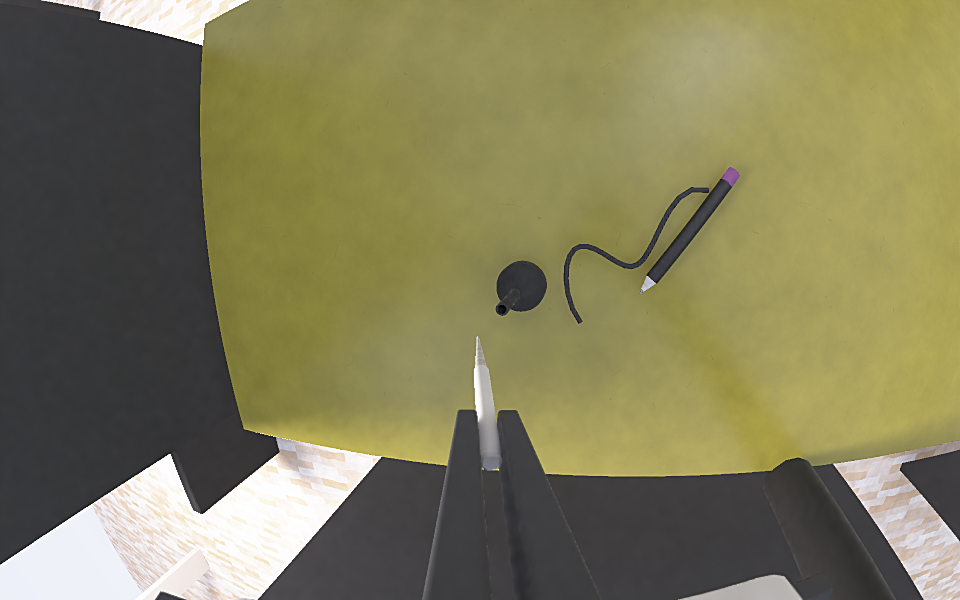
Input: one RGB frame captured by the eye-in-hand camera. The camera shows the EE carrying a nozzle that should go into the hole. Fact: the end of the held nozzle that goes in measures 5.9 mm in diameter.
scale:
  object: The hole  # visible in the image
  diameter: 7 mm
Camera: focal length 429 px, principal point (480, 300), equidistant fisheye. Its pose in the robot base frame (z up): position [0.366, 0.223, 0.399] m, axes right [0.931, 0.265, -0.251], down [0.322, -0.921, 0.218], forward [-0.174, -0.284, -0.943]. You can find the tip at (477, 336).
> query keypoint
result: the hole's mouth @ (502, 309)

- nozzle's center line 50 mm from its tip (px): (481, 368)
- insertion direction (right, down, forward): [0.25, -0.22, 0.94]
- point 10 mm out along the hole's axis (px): (499, 312)
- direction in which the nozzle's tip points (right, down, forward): [-0.04, -0.21, 0.98]
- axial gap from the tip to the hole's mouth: 70 mm
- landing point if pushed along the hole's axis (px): (502, 308)
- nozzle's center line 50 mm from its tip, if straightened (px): (450, 368)
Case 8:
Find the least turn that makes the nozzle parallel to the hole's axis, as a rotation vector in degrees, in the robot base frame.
[5, -16, 0]
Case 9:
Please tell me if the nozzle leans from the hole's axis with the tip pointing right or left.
left
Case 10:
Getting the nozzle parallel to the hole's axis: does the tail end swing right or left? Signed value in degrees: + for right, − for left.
-17
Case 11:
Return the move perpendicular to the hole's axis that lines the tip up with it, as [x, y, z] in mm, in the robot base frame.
[0.1, -0.7, 0.0]
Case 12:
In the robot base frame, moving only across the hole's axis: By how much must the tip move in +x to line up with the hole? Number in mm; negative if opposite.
0
